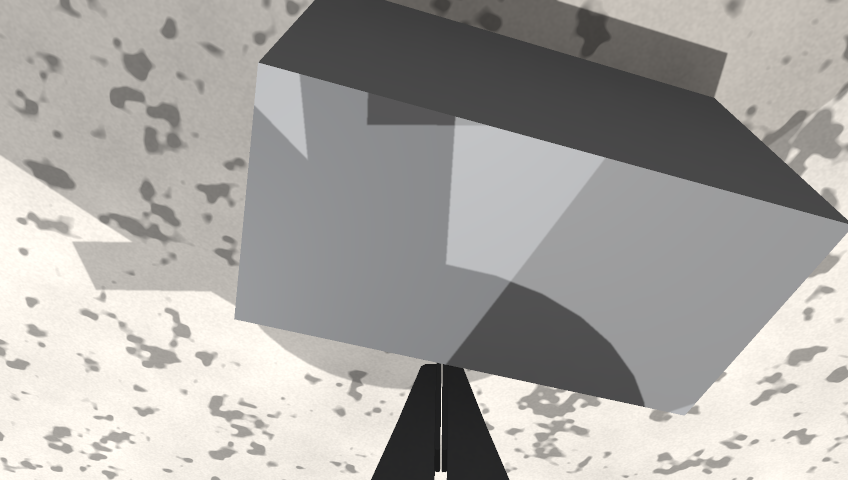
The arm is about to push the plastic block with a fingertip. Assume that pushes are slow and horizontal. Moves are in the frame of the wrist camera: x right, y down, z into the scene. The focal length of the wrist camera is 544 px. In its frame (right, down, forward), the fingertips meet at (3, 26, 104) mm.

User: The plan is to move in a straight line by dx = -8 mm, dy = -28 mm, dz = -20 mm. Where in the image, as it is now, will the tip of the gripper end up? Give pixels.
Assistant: (392, 222)

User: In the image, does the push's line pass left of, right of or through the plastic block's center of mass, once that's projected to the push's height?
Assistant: Left of it

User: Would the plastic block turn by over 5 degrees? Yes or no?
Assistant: Yes

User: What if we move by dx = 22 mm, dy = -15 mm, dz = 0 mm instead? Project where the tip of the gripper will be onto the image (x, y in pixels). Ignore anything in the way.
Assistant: (555, 294)

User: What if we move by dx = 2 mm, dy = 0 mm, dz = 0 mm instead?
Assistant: (453, 374)
